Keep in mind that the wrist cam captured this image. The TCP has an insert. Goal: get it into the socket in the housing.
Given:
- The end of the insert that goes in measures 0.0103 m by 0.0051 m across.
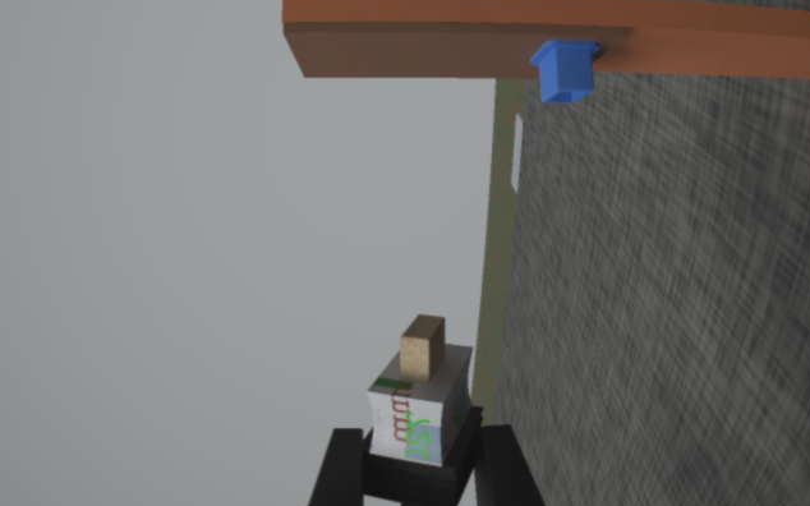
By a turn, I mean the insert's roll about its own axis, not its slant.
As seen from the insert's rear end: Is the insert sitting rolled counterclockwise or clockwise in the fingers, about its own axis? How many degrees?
21 deg counterclockwise

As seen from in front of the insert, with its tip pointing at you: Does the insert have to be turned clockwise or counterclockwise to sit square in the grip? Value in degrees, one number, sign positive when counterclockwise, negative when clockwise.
21
